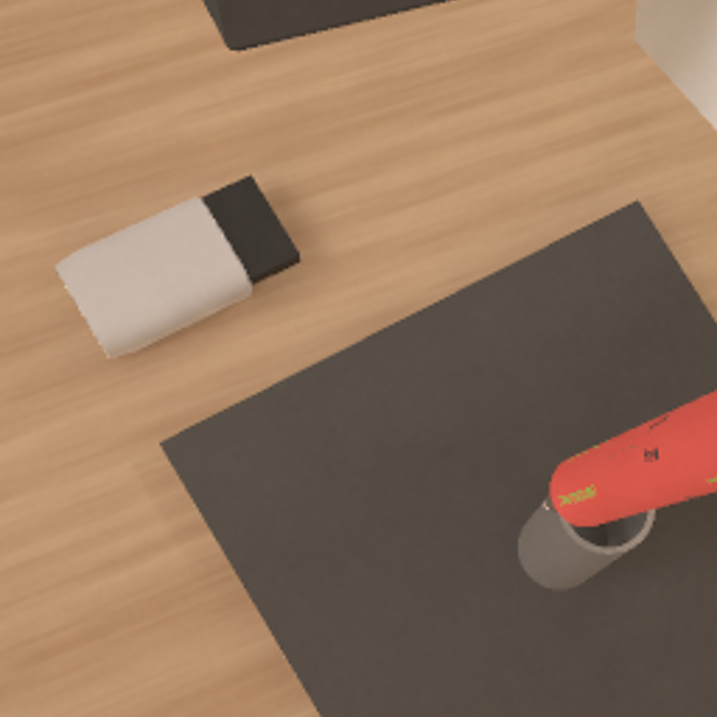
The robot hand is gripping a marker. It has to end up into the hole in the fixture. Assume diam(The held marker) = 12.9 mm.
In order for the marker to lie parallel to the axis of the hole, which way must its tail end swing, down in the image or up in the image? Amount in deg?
5° up
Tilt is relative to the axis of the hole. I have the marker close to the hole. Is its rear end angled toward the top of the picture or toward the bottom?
Bottom
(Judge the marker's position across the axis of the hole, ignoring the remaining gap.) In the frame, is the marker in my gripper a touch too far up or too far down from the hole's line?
down
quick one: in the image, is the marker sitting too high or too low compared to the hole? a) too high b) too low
b
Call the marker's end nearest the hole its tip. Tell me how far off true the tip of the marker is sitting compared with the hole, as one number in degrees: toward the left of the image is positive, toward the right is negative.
8°
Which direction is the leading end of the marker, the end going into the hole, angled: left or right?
left
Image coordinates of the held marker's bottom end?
(546, 505)
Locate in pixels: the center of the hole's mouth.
(606, 504)
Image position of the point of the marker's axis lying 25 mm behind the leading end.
(592, 488)
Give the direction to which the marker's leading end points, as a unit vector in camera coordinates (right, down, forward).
[-0.33, 0.10, 0.94]
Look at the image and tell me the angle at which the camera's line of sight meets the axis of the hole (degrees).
19
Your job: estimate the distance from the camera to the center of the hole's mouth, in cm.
23.1 cm
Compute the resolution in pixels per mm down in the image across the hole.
4.8
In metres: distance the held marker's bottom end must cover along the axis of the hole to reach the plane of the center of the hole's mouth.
0.0063 m
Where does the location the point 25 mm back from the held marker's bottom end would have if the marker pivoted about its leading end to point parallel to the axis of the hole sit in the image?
(573, 473)
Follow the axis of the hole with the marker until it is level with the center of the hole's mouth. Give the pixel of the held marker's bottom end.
(540, 512)
